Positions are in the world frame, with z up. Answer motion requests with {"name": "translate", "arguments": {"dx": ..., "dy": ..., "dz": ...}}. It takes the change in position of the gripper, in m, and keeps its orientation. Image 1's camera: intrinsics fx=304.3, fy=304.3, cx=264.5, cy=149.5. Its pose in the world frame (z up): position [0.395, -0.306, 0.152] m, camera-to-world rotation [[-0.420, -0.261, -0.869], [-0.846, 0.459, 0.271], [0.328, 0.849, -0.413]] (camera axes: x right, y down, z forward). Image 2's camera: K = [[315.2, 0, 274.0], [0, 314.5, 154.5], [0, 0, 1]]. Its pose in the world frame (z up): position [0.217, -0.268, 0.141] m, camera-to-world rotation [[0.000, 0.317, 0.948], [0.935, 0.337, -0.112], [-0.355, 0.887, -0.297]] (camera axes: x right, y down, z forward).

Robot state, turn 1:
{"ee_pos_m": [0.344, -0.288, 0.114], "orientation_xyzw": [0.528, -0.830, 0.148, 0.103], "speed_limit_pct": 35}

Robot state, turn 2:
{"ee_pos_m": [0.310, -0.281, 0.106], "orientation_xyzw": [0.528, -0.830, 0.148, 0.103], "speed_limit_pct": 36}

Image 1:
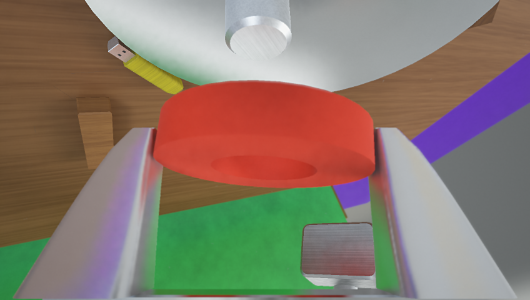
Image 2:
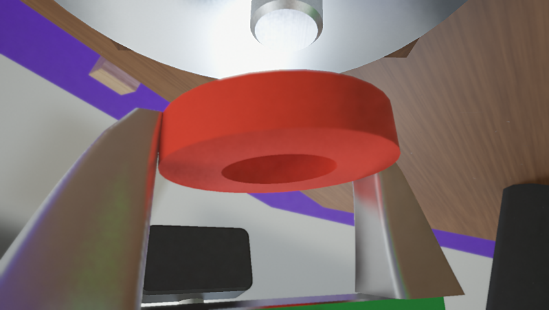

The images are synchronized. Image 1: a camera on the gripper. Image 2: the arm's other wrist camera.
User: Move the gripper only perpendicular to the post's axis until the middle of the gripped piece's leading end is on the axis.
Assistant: {"name": "translate", "arguments": {"dx": -0.001, "dy": 0.002, "dz": -0.001}}

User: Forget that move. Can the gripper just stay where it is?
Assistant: {"name": "translate", "arguments": {"dx": 0.000, "dy": 0.000, "dz": 0.000}}
